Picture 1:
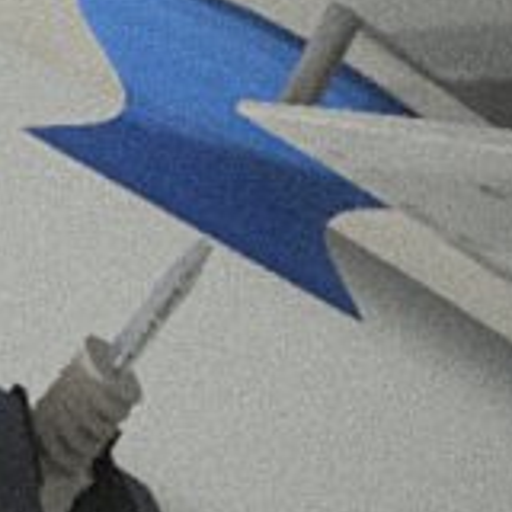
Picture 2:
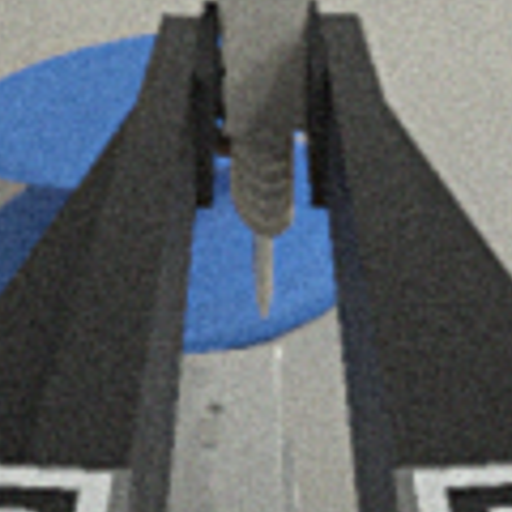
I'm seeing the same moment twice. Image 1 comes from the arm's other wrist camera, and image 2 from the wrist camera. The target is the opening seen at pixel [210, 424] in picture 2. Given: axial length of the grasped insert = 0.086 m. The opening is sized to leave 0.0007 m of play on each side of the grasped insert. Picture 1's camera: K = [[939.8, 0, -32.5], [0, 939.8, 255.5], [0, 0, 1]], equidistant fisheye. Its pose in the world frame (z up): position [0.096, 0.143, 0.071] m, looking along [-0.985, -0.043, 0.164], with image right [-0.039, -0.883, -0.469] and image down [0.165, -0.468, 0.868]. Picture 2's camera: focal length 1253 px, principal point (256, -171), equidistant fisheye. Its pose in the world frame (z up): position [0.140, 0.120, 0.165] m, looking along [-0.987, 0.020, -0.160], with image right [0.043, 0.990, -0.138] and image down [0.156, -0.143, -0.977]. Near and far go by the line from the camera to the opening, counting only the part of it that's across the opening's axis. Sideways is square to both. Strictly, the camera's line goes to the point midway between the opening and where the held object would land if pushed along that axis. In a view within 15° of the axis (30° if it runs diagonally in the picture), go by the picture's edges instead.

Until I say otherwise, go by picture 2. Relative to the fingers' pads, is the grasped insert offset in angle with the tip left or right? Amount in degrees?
0 deg

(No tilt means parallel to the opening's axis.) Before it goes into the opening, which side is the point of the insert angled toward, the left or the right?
It's angled toward the left.

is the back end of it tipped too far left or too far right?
right

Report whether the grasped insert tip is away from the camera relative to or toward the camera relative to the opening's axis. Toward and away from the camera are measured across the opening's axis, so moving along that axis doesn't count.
Away

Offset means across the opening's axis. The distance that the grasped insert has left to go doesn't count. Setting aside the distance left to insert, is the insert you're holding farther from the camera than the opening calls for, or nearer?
Farther

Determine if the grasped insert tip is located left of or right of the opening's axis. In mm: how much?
Right, 9.9 mm

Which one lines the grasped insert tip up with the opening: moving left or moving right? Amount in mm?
Left, 9.9 mm
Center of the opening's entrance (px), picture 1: (351, 160)
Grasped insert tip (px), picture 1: (207, 241)
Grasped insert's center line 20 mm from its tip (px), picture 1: (104, 377)
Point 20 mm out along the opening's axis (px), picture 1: (267, 312)
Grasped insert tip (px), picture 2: (262, 309)
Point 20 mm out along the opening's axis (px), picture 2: (187, 308)
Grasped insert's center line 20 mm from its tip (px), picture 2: (261, 180)
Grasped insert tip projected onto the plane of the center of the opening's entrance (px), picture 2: (277, 404)
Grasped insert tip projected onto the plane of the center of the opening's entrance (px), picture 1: (275, 116)
